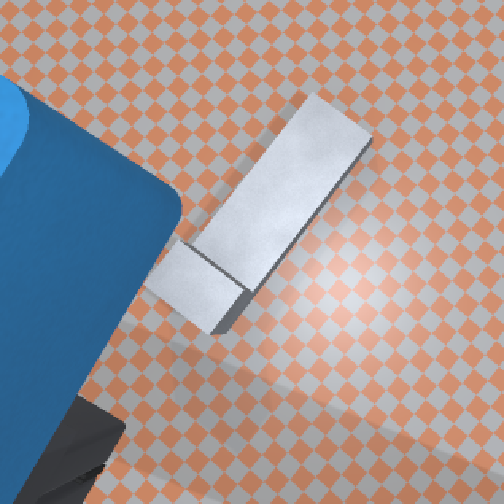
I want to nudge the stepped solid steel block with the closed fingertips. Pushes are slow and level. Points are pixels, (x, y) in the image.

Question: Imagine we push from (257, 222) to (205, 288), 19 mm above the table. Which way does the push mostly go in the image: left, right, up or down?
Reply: down

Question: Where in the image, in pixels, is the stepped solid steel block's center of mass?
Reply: (251, 231)

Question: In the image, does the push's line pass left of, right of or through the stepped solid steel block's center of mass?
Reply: Through it

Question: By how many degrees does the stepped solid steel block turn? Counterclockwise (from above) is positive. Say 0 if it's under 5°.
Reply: 0
